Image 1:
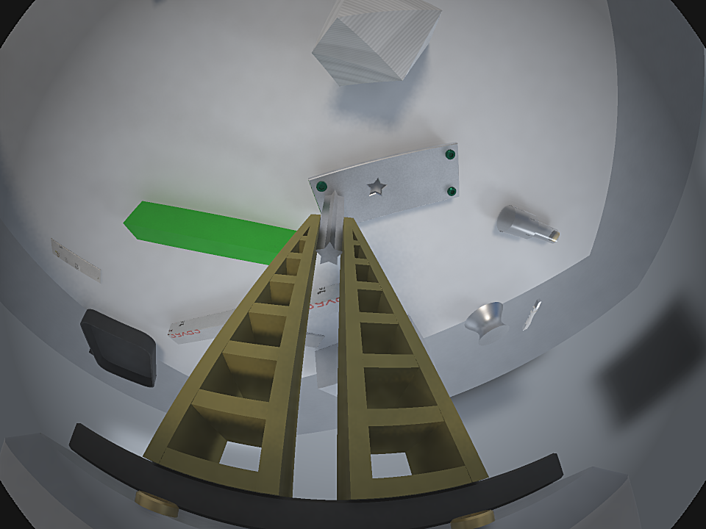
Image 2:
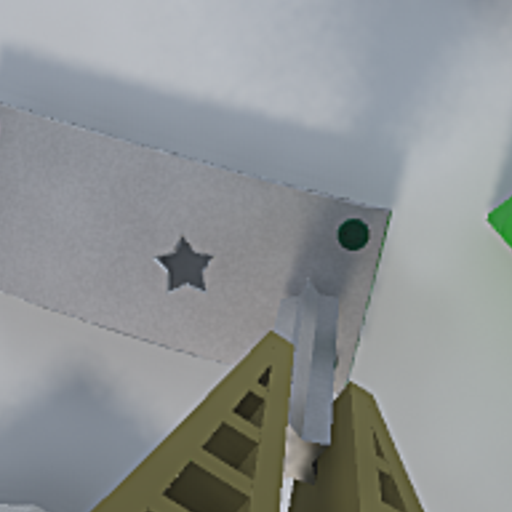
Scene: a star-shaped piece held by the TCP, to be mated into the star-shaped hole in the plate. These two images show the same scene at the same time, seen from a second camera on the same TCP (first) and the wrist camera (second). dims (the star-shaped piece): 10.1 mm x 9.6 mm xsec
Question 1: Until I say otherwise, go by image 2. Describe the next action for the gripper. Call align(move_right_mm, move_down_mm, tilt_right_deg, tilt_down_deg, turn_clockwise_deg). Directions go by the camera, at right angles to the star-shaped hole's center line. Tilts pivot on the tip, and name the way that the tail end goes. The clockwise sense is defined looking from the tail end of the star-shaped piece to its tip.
align(-22.3, -6.3, -2, -9, -2)
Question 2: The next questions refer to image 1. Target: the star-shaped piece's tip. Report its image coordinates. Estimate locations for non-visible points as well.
(334, 199)
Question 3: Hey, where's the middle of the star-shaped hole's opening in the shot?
(376, 187)
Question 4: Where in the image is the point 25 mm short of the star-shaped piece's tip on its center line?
(332, 219)
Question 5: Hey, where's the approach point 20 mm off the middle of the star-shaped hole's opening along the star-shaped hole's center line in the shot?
(386, 206)
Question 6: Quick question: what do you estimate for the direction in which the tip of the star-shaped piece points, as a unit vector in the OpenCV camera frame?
[-0.03, -0.58, 0.81]
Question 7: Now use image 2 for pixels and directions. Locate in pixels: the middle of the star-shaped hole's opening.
(184, 266)
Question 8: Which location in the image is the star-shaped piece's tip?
(310, 307)
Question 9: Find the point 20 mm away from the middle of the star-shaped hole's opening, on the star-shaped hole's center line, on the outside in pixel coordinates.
(155, 285)
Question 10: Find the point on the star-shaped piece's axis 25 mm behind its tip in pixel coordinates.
(301, 365)
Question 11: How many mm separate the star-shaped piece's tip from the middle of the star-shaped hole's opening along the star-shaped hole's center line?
1.0 mm
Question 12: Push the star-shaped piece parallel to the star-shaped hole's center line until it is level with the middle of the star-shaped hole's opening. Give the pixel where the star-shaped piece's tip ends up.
(311, 306)
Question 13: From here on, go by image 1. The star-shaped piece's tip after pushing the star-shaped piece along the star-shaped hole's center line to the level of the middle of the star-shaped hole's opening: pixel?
(334, 198)
